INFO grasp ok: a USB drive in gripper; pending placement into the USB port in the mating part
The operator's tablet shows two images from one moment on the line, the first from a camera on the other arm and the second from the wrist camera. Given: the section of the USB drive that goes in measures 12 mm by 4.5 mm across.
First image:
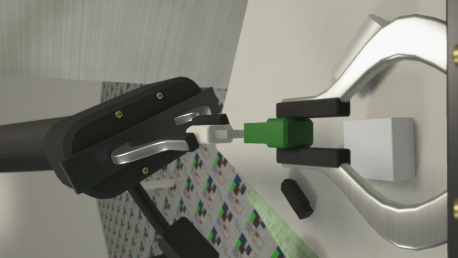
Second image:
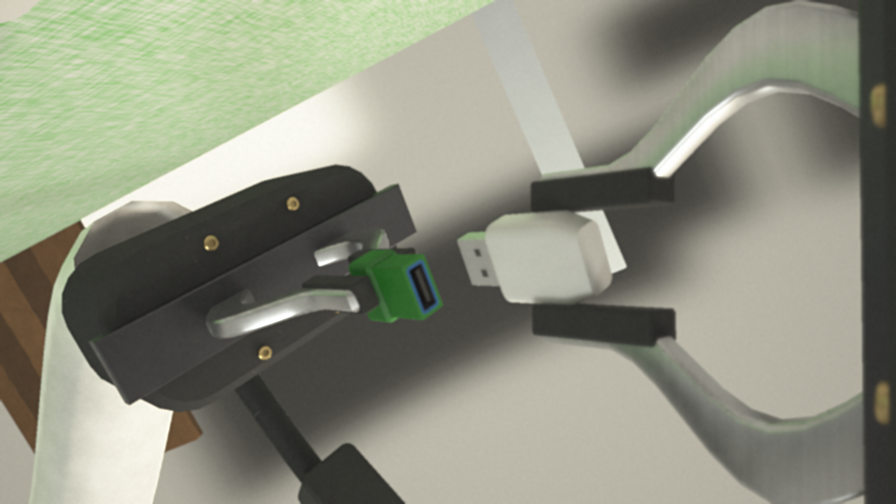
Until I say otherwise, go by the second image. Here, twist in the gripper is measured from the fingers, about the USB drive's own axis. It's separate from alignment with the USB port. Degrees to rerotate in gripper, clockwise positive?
+25°
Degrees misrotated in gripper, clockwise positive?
-25°
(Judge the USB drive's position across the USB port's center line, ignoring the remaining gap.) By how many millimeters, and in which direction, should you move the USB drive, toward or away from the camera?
4.4 mm away from the camera
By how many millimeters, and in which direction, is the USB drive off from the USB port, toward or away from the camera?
4.4 mm toward the camera
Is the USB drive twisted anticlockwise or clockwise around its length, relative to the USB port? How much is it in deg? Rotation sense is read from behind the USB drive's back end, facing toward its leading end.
clockwise, 1°
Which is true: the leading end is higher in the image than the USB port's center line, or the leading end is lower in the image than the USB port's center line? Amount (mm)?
higher, 7.3 mm
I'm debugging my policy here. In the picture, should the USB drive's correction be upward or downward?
Downward
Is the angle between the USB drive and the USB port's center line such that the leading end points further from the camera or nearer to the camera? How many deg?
0°
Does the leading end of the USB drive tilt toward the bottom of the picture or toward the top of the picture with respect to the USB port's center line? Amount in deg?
0°
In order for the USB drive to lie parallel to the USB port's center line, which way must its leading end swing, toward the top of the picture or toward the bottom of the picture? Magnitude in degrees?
0°
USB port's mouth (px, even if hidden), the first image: (256, 133)
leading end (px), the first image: (236, 134)
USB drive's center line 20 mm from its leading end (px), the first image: (212, 134)
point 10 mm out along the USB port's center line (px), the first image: (241, 133)
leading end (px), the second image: (470, 259)
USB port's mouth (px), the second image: (422, 287)
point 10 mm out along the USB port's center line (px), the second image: (447, 288)
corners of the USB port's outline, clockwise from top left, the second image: (408, 270), (421, 262), (436, 302), (424, 311)
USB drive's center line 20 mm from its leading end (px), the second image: (534, 258)
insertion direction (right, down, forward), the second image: [-0.68, 0.01, 0.74]
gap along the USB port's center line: 22.7 mm
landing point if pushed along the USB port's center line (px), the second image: (410, 259)
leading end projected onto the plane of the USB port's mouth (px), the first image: (269, 134)
